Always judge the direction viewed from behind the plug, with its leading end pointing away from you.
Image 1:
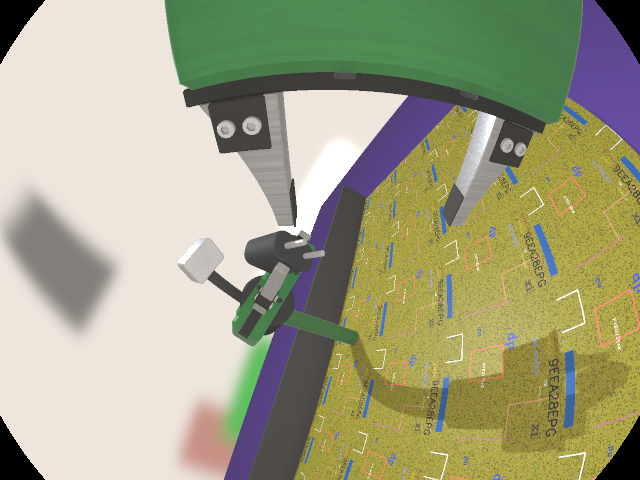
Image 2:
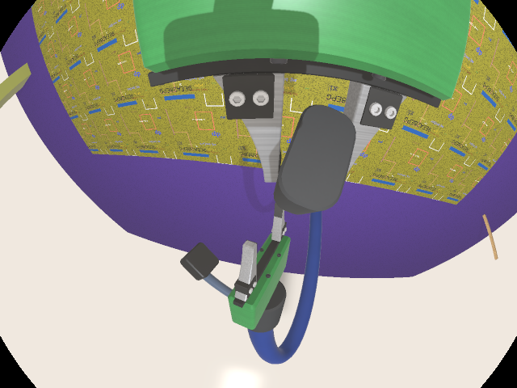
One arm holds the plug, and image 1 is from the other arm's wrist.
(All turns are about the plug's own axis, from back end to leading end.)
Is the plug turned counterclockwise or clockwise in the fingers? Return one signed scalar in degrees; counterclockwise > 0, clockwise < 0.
-23

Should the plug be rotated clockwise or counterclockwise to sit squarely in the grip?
counterclockwise
